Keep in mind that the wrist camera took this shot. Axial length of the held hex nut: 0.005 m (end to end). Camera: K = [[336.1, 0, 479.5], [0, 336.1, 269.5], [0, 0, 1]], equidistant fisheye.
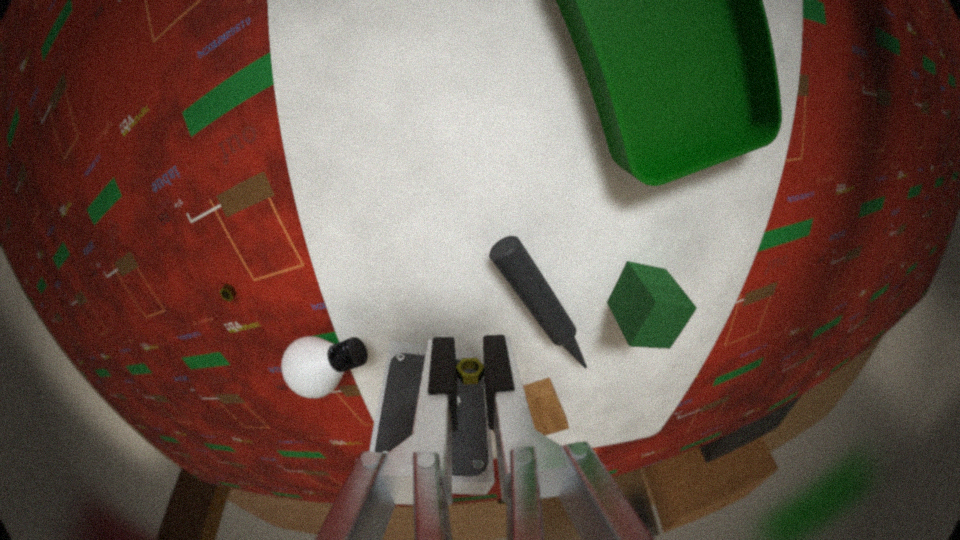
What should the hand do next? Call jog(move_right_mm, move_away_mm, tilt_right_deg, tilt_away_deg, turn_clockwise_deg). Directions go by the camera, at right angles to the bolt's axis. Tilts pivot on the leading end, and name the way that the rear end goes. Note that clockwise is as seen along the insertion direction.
jog(-4.0, 4.6, 11, 0, 0)

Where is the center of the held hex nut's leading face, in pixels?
(470, 375)

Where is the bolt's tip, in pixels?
(454, 399)

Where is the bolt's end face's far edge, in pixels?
(455, 394)

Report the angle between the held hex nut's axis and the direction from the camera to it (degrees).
41 degrees

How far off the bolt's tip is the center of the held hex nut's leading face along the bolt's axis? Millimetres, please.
25.1 mm

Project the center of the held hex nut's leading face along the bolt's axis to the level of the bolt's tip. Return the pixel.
(460, 409)
